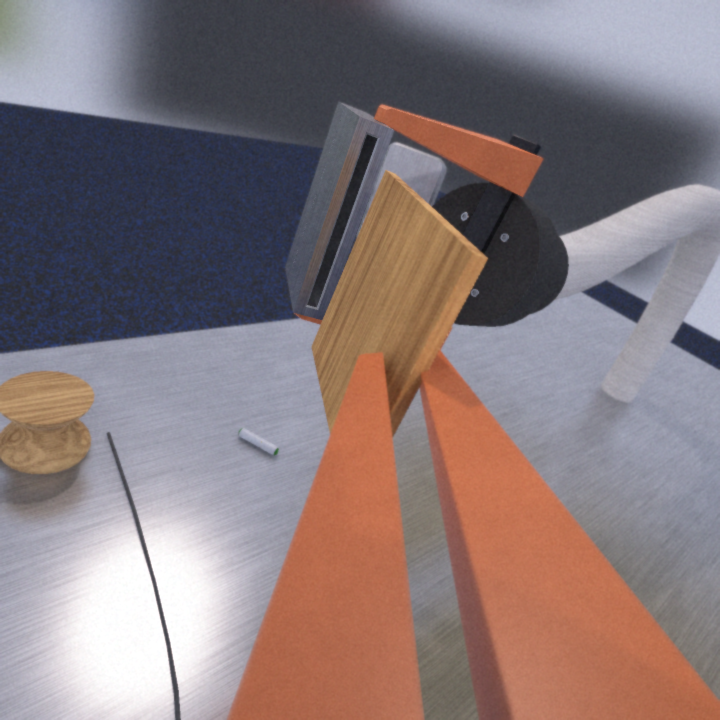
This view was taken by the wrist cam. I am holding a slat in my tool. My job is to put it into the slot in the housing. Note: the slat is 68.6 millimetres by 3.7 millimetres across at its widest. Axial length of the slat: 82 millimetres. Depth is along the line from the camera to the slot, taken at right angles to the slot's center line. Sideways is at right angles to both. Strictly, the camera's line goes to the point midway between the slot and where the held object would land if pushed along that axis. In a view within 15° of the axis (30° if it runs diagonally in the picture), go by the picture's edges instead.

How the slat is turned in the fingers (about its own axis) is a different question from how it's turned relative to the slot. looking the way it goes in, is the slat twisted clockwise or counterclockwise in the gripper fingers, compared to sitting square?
clockwise

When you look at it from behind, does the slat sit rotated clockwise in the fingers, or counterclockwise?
clockwise

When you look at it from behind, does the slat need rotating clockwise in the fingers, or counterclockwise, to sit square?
counterclockwise

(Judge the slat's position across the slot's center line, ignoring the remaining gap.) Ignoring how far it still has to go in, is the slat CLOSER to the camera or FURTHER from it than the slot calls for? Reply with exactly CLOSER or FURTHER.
FURTHER

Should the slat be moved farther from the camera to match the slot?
No

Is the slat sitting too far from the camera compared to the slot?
Yes

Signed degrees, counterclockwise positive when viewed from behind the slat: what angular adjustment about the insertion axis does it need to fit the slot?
+2
